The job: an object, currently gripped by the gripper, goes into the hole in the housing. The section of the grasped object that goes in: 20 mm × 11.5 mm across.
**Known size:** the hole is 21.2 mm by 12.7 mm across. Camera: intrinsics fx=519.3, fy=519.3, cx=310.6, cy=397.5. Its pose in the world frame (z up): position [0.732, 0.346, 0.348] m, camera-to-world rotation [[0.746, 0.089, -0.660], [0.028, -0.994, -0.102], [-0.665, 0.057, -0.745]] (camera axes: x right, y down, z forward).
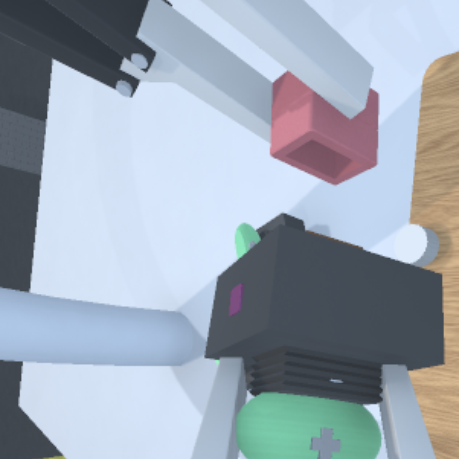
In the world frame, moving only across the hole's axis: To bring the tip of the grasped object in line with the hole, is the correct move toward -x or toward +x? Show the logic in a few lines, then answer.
Move to the right ≈ -1.4 mm, along [0.76, 0.00, -0.65]
Move further from the camera ≈ 2.2 mm, along [-0.64, -0.16, -0.75]
x: -1.4 × 0.76 + 2.2 × -0.64 = -2.5 mm
Answer: -x
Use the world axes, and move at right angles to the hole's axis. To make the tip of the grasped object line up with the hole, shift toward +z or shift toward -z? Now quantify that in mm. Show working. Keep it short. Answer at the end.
Move to the right ≈ -1.4 mm, along [0.76, 0.00, -0.65]
Move further from the camera ≈ 2.2 mm, along [-0.64, -0.16, -0.75]
z: -1.4 × -0.65 + 2.2 × -0.75 = -0.7 mm
Answer: -z, 0.7 mm
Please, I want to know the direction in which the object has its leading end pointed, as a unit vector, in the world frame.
[-0.11, 0.97, -0.20]
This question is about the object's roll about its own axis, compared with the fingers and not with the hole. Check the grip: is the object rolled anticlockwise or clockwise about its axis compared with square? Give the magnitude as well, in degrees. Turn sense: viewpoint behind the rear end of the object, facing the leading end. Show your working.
Across its leading end, its midline runs from (298, 236) to (352, 253)
Square in the fingers, that would run from (295, 242) to (357, 247)
So it's rolled about 29° clockwise
Answer: Clockwise, 29 degrees
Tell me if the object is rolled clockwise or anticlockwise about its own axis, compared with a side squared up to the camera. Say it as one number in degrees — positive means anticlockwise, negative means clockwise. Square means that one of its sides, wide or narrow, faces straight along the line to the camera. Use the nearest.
-29
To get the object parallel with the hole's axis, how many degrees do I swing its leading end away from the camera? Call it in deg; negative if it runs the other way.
-3
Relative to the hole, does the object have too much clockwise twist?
No.
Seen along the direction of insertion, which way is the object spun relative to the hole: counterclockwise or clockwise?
It's spun counterclockwise.
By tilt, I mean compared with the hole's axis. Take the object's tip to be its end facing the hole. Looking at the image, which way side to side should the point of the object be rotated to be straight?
Left
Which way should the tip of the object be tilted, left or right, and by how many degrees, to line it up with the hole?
Left, 2 degrees
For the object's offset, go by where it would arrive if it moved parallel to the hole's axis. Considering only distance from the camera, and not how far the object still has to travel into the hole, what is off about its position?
It is too close to the camera
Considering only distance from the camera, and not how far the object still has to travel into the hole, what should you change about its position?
Move it farther from the camera
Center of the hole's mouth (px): (324, 160)
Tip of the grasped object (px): (326, 245)
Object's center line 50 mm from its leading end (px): (314, 408)
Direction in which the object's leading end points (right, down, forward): [0.07, -0.99, 0.12]
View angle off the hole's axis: 62 degrees
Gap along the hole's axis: 27.6 mm
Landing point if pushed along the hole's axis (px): (328, 156)
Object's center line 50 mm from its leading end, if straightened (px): (321, 409)
